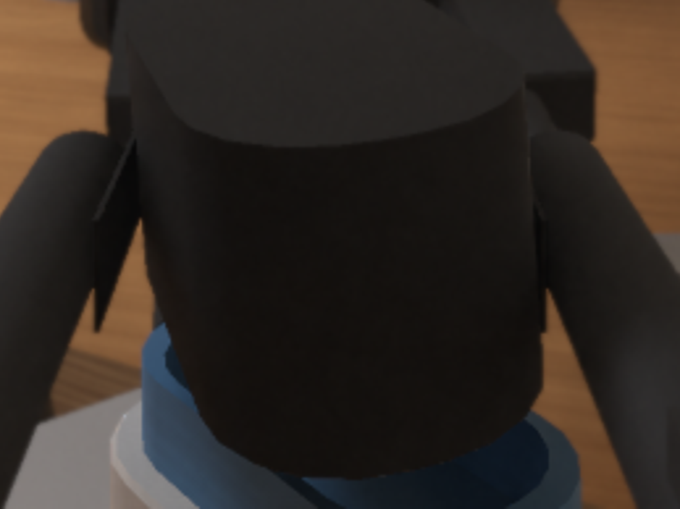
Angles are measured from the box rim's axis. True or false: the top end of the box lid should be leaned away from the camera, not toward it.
True
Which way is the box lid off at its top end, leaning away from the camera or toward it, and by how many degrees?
Toward the camera, 3.1°
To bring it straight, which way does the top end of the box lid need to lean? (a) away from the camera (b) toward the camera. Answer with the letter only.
a
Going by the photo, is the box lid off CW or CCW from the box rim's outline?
It's off 20.5° CW.
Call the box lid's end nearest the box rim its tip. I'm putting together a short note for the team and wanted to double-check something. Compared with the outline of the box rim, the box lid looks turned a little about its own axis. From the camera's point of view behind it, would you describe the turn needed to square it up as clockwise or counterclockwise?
Counterclockwise
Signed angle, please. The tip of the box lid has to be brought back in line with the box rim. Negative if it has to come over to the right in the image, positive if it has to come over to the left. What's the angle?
4.4°
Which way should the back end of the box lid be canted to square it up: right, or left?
It should be canted right.
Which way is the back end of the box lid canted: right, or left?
It's canted left.
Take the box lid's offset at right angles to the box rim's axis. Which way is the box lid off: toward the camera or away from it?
Away from the camera, 2 mm.
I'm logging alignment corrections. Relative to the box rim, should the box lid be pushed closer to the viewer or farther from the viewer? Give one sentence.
It should be pushed closer to the viewer.
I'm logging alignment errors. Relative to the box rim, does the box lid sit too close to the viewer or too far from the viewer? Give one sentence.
It sits too far from the viewer.
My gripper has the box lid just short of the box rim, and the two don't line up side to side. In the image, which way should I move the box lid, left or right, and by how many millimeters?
Right, 2 mm
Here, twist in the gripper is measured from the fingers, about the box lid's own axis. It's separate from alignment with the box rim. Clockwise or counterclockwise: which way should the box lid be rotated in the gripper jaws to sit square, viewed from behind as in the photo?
Clockwise
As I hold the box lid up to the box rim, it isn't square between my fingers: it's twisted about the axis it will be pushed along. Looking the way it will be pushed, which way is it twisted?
Counterclockwise
